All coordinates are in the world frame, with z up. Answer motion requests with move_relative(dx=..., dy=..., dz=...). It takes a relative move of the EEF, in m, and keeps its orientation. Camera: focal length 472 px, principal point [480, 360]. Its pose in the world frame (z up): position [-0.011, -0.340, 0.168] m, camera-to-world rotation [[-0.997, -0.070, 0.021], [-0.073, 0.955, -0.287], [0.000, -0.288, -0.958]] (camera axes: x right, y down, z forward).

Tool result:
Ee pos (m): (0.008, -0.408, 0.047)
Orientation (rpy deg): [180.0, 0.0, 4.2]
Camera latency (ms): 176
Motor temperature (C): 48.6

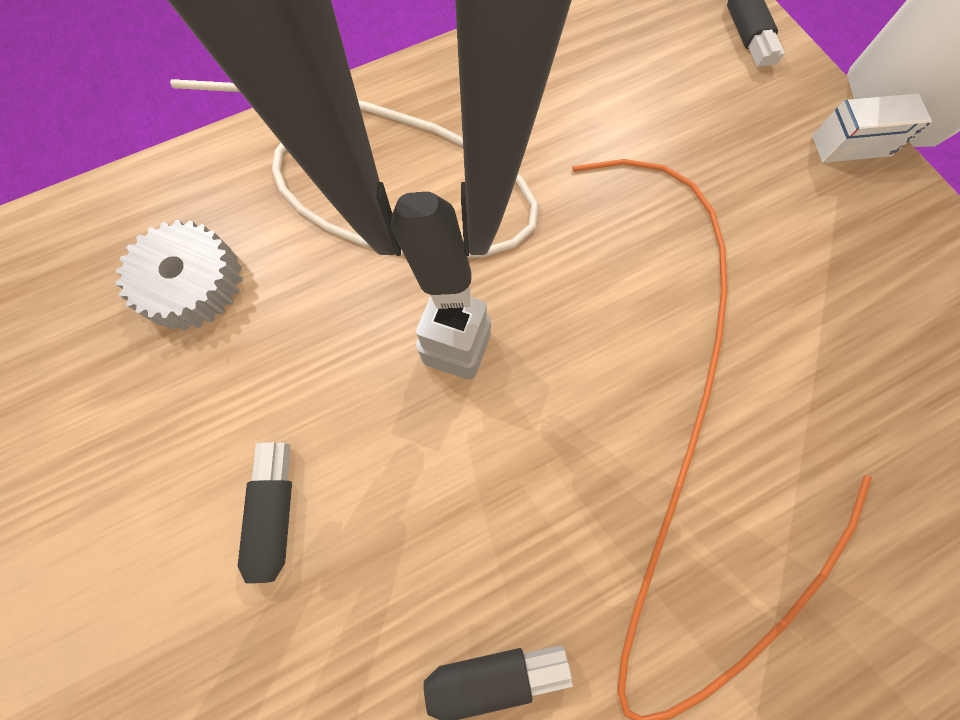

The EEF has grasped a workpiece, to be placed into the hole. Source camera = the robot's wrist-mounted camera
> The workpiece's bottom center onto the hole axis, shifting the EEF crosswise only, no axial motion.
move_relative(dx=0.002, dy=0.000, dz=0.000)
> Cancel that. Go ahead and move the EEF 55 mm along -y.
move_relative(dx=0.000, dy=-0.055, dz=0.000)
